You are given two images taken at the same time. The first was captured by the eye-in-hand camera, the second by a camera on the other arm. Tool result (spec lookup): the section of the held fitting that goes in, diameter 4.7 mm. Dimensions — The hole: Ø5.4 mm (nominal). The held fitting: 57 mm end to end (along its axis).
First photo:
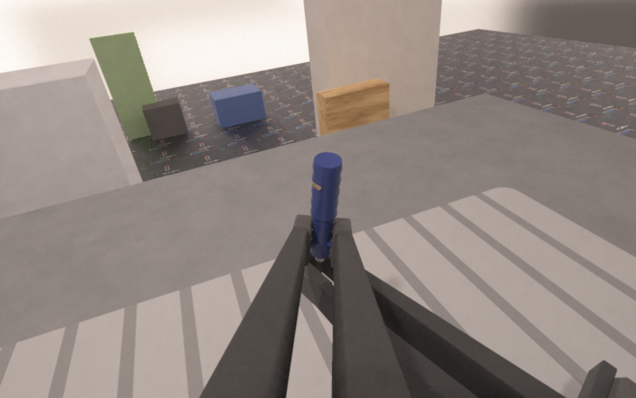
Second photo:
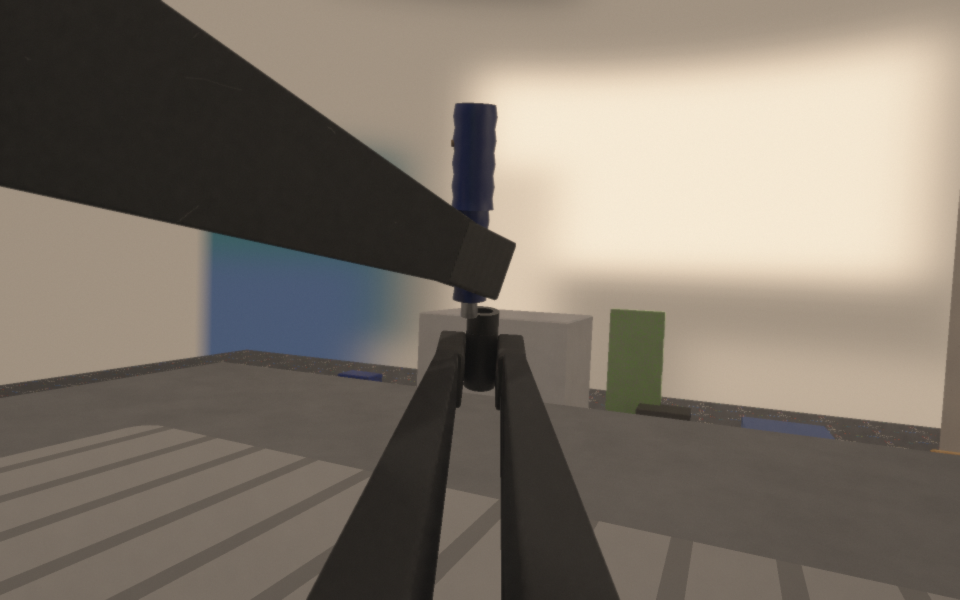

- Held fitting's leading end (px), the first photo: (320, 258)
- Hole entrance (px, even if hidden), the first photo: (315, 246)
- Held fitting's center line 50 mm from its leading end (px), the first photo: (326, 174)
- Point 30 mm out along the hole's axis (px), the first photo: (320, 200)
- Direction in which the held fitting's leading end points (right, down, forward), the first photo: [-0.05, 0.76, 0.65]
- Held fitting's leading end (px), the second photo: (468, 316)
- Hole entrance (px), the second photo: (483, 310)
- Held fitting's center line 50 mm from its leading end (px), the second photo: (474, 133)
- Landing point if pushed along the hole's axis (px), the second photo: (468, 317)
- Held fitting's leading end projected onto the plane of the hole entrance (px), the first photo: (320, 258)
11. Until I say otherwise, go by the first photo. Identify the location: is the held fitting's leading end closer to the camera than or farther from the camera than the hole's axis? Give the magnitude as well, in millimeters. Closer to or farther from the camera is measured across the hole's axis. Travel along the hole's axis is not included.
Closer, 8 mm
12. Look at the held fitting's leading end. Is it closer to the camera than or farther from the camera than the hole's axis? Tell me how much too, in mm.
Closer, 8 mm
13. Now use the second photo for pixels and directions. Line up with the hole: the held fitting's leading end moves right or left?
Right
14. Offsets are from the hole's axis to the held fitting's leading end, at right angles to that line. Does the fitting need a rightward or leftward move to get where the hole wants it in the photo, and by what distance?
Rightward, 4 mm
